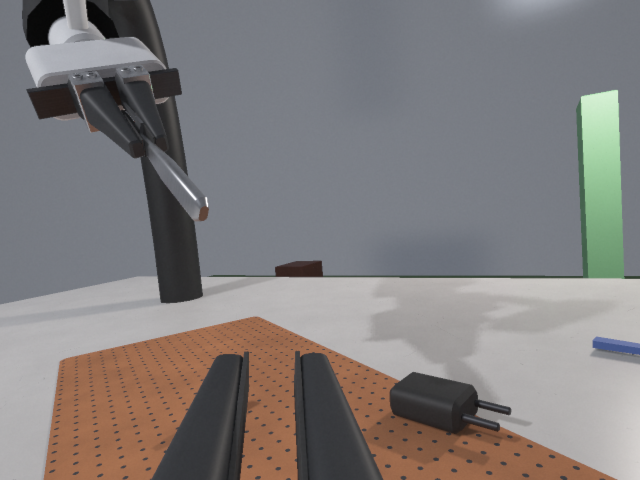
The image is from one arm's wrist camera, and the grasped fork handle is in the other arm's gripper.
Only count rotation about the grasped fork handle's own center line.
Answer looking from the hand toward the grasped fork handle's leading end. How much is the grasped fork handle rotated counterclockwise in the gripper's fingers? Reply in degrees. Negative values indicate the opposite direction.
17.8

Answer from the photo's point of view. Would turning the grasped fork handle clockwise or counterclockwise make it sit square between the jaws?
Counterclockwise
